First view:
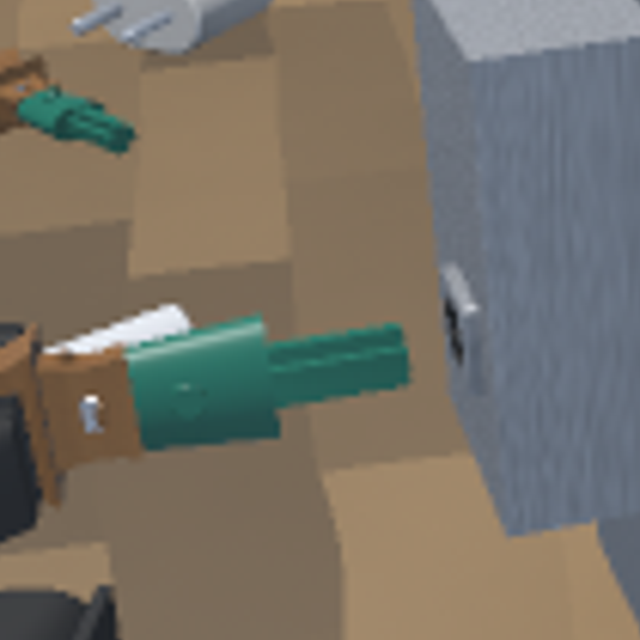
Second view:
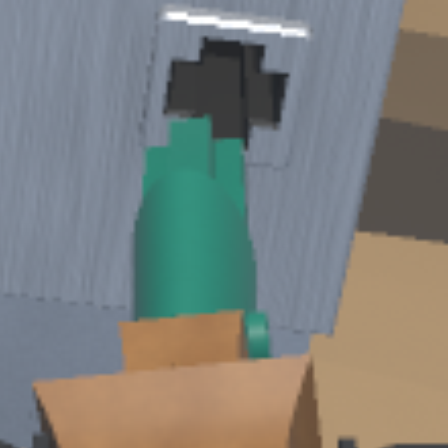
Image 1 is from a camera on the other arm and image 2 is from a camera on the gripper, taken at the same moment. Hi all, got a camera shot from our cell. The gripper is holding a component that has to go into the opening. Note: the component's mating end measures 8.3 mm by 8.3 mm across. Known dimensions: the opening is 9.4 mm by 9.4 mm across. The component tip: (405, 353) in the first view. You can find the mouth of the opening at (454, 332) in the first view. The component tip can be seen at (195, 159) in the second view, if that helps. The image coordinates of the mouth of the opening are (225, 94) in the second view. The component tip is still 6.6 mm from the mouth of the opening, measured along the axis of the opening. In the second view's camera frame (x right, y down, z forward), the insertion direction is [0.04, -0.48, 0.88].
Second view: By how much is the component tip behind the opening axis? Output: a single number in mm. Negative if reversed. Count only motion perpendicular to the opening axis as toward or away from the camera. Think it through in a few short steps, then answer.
The second view: tip at (195, 159), opening at (225, 94)
The first view: tip at (405, 353), opening at (454, 332)
Let g be the gap along the axis, d the offset away from the second view's camera, and s the offset to the right in the second view
s ≈ -2.6 mm
In the second view it looks 5.5 mm out along the axis: 0.43 g + 0.9 d + 0.02 s = 5.5
In the first view it looks 7.1 mm out along the axis: 0.99 g + 0.05 d - 0.13 s = 7.1
Solving: g = 6.7 mm, d = 3.0 mm
Answer: 3.0
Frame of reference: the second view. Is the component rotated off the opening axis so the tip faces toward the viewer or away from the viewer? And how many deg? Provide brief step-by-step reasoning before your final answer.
If it were straight, the component would be seen about 28° from end-on
It's seen about 27° from end-on
Its tail end leans 28 - 27 = 1° toward the viewer, so its tip points away from the viewer
Answer: 1° away
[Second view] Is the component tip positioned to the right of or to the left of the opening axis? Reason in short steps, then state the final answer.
Tip at (195, 159), opening at (225, 94)
Gap along the axis ≈ 6.6 mm
Pushed straight in, it lands at (196, 125)
Its miss has a component of 29.3 px to the left
Scale that way ≈ 11.3 px/mm
Offset = 29.3 / 11.3 = 2.6 mm
Answer: Left
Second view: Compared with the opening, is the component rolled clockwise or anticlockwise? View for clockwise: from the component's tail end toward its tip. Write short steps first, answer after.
Across its tip, its midline runs from (150, 164) to (241, 154)
Matched to the opening, that would run from (150, 153) to (240, 165)
So it's rolled about 15° anticlockwise
Answer: Anticlockwise
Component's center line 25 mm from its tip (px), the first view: (221, 384)
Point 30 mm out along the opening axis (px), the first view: (232, 371)
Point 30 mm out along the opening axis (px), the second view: (228, 271)
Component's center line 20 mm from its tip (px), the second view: (194, 279)
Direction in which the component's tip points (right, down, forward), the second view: [0.04, -0.47, 0.88]
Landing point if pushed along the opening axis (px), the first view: (452, 345)
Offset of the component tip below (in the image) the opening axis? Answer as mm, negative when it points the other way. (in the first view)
1.8
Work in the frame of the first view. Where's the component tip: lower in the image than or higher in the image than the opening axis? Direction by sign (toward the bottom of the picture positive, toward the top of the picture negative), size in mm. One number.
1.8
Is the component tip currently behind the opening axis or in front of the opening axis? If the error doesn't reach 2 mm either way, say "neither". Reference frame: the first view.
Behind
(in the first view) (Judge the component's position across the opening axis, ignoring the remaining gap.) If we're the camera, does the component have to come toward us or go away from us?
toward us
